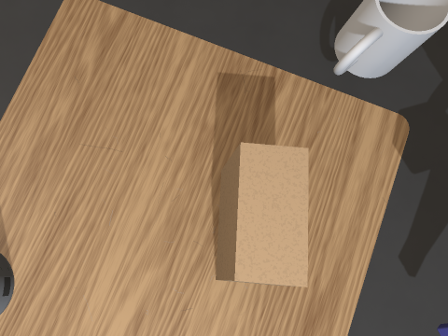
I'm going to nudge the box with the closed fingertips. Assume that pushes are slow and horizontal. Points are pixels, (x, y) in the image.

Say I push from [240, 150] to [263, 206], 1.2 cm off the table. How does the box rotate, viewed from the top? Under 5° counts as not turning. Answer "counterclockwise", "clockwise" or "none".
clockwise
